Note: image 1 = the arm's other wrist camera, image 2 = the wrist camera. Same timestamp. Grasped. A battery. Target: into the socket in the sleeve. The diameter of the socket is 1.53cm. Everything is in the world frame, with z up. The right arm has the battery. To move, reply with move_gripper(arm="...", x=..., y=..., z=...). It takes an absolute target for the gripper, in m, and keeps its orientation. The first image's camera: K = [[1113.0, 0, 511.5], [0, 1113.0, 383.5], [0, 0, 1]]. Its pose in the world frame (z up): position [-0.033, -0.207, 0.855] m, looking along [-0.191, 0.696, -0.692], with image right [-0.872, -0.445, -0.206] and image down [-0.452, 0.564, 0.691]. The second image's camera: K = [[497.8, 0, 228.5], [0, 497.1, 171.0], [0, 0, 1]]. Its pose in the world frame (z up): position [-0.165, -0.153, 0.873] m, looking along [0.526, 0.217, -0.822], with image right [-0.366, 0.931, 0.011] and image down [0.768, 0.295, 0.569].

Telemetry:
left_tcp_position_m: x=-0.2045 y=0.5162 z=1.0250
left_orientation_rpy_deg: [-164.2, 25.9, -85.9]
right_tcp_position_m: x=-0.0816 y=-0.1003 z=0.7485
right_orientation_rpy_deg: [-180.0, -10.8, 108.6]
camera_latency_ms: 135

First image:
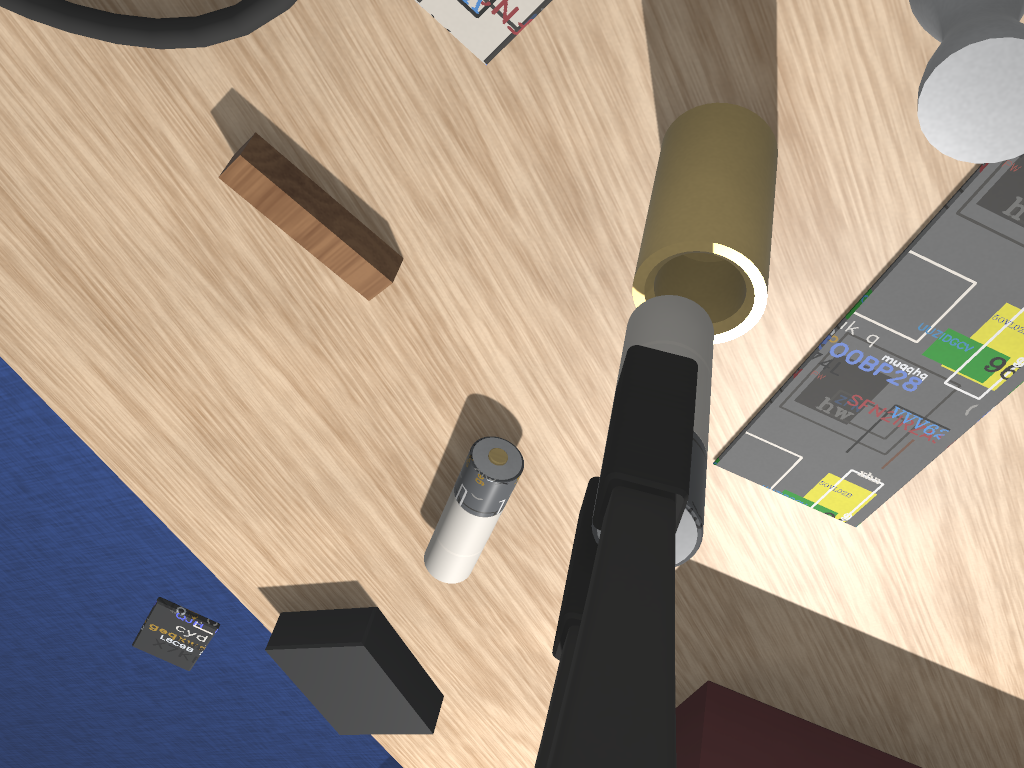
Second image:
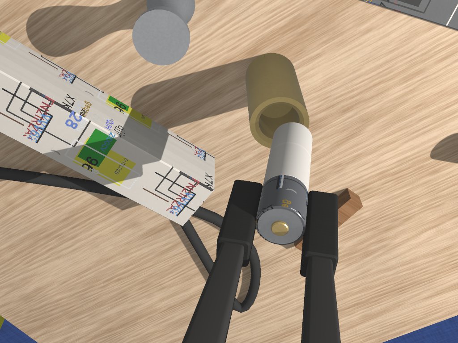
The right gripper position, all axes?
x=-0.0816 y=-0.1003 z=0.7485
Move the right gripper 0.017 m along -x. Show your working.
Now at x=-0.0816 y=-0.1003 z=0.7485
Move by x=-0.0170 y=0.0000 z=0.0000
x: -0.0816 - 0.0170 = -0.0986
y: -0.1003 + 0.0000 = -0.1003
z: 0.7485 + 0.0000 = 0.7485
So: move_gripper(arm="right", x=-0.0986, y=-0.1003, z=0.7485)
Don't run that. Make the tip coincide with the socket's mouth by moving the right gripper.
move_gripper(arm="right", x=-0.0831, y=-0.1057, z=0.7432)
